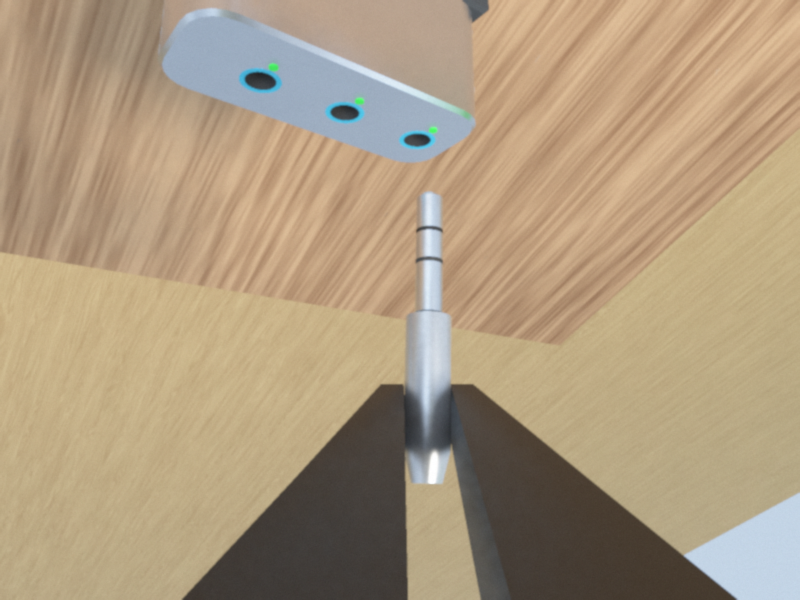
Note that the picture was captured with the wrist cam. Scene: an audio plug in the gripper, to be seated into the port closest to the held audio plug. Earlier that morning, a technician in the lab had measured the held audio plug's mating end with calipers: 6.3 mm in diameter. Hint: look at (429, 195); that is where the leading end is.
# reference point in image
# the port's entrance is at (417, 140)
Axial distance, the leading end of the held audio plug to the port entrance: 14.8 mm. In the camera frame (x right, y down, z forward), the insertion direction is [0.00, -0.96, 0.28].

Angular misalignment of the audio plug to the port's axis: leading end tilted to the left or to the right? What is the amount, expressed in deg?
right, 1°
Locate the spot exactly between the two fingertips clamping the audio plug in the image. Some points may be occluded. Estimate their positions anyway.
(426, 408)
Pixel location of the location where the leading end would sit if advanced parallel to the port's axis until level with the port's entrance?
(429, 140)
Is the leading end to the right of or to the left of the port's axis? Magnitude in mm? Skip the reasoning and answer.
right, 2.9 mm
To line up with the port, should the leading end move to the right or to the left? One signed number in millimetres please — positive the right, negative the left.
-2.9
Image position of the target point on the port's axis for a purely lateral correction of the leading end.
(417, 195)
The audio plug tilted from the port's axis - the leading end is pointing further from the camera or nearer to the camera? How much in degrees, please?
0°
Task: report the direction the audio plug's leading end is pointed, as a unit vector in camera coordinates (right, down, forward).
[0.02, -0.96, 0.28]
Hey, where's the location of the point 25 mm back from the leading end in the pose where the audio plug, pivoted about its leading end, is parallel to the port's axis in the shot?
(431, 296)
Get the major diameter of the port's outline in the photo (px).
27 px
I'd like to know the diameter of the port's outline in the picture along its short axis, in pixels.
14 px
